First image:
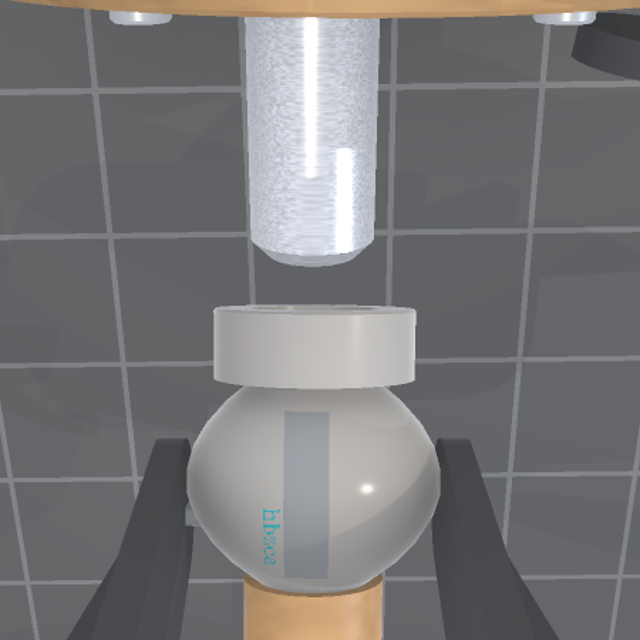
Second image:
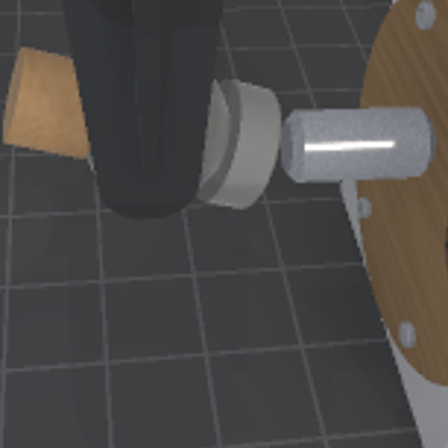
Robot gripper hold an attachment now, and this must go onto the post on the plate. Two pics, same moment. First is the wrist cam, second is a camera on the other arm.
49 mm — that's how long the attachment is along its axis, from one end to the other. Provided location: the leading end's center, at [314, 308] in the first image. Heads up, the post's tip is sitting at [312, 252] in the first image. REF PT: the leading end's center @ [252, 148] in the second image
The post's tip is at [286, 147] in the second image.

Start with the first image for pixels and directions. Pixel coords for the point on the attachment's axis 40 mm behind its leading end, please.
[312, 618]
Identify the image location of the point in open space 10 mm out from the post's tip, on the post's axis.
[312, 329]
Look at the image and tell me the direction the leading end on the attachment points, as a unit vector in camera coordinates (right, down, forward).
[0.01, -0.99, -0.16]
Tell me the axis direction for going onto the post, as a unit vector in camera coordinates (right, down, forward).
[0.00, -0.88, -0.47]
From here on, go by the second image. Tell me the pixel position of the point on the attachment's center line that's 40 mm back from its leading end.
[62, 105]
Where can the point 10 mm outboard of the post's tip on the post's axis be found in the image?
[238, 148]
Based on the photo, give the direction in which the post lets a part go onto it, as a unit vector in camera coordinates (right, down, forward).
[0.99, -0.04, 0.13]
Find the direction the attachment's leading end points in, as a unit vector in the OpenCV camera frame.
[0.92, 0.18, 0.35]
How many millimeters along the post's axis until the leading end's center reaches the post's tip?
7 mm
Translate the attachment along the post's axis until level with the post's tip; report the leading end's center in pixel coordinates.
[286, 147]
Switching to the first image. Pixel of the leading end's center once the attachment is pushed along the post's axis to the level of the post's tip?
[314, 252]
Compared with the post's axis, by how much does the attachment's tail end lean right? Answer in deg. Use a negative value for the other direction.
0
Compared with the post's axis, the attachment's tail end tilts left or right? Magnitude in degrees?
0°
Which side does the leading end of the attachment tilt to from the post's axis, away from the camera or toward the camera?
Away
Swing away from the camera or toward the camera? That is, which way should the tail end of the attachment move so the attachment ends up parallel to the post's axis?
Away
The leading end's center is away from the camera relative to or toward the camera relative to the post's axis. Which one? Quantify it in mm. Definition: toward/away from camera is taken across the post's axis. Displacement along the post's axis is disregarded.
0 mm
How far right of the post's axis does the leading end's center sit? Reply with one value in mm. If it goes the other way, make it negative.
0
